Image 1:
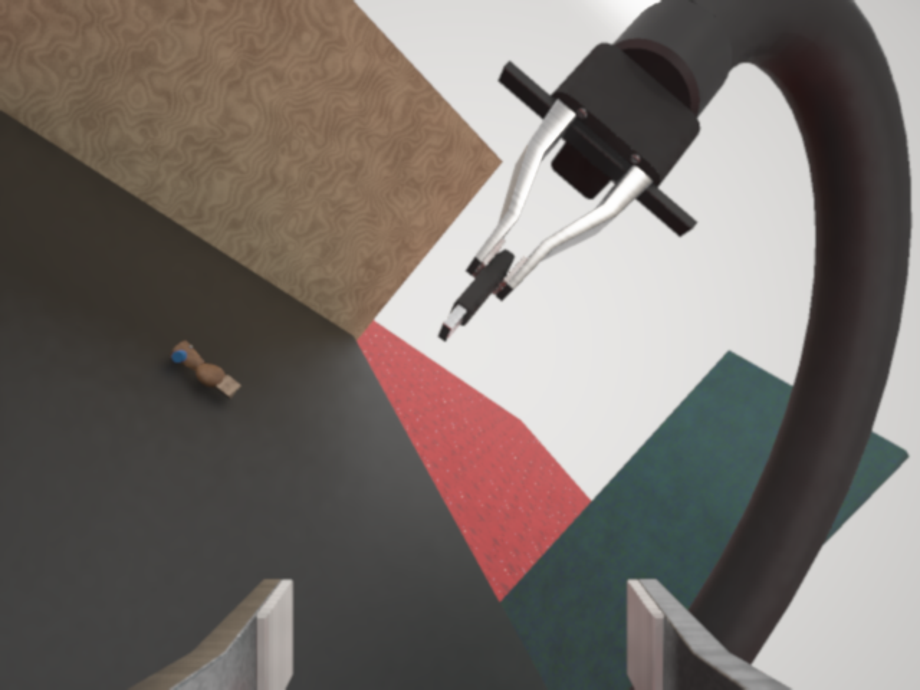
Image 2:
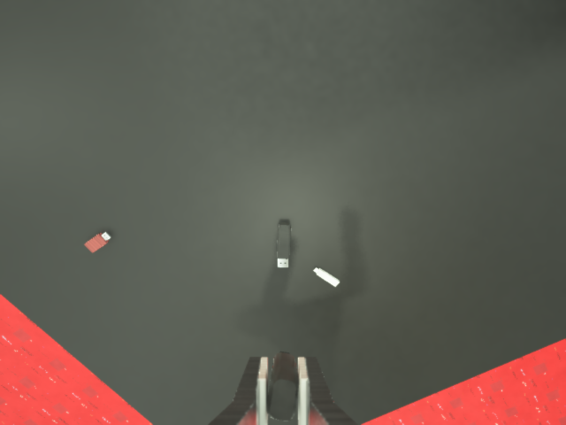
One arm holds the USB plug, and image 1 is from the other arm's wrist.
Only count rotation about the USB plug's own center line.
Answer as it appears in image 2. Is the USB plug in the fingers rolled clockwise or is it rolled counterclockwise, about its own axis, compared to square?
Clockwise

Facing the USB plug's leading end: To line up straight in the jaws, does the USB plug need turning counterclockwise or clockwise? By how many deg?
9 deg clockwise
